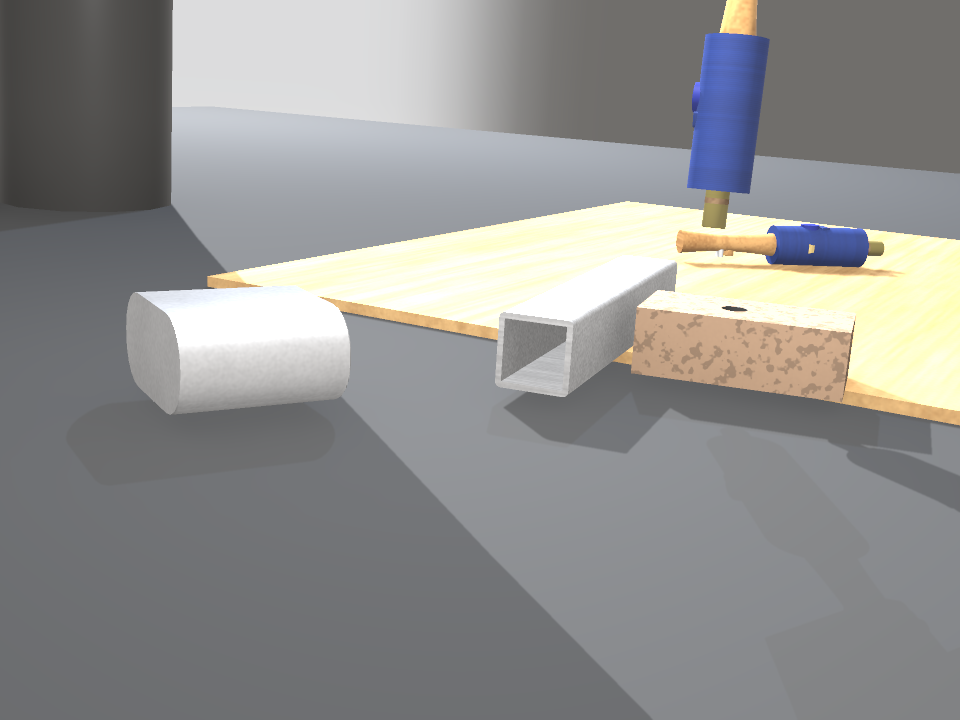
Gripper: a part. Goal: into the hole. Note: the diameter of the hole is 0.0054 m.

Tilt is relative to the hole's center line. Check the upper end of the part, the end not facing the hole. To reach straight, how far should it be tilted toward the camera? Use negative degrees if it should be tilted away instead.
5°
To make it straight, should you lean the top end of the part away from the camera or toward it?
toward
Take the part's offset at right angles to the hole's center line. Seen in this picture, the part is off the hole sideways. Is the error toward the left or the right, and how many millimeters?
Toward the left, 6 mm
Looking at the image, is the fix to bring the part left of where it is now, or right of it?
The fix is to bring it right.
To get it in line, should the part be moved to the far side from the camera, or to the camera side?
To the camera side, 6 mm.
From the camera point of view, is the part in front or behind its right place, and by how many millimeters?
Behind, 6 mm
